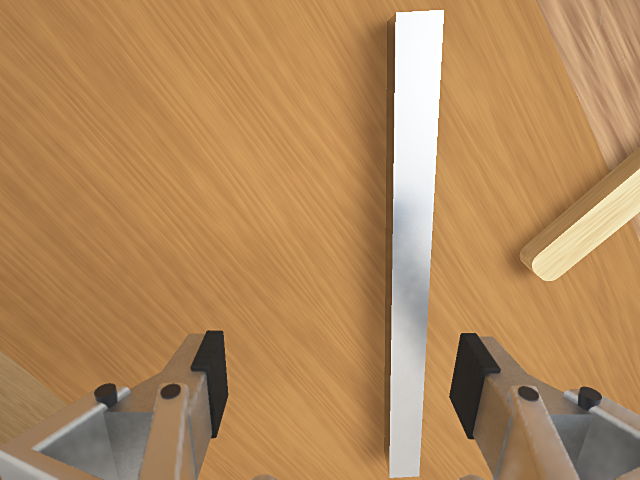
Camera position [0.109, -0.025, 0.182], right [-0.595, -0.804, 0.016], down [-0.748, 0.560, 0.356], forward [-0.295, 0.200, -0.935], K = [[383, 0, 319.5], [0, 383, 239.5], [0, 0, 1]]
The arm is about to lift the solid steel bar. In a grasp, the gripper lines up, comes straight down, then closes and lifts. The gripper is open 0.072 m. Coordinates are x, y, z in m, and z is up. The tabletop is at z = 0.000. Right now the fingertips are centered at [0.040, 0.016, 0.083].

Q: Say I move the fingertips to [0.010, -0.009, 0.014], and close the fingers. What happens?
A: It's held firmly, and lifts cleanly.
